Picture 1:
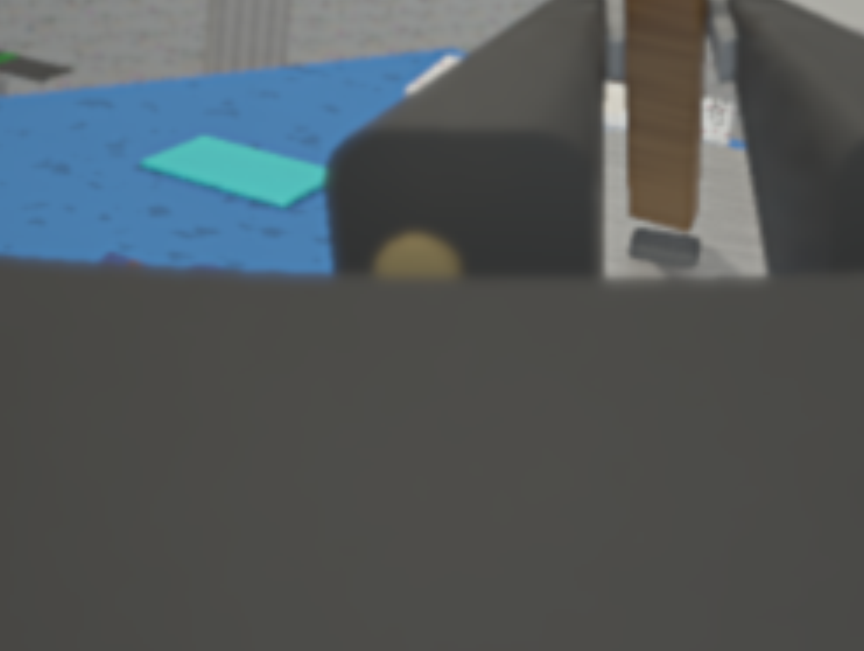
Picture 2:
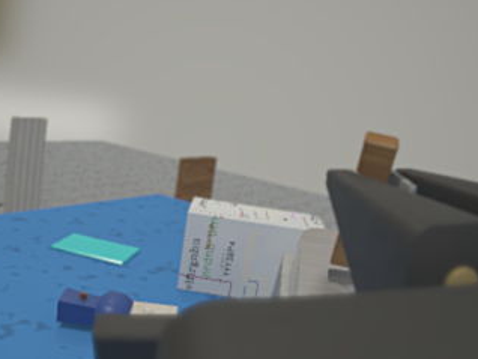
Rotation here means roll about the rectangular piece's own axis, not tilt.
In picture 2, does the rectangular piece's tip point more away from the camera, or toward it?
Away
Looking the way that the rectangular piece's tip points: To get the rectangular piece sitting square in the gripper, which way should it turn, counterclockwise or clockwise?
Counterclockwise
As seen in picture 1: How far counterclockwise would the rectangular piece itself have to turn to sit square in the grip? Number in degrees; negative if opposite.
+20
